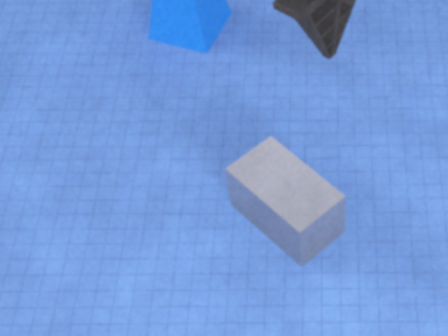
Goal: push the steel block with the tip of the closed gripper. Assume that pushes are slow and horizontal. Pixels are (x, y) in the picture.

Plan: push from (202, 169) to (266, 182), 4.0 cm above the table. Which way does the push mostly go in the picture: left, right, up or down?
right

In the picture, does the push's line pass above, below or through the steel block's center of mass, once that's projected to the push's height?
Through it

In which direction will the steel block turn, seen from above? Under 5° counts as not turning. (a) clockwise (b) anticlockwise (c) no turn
c
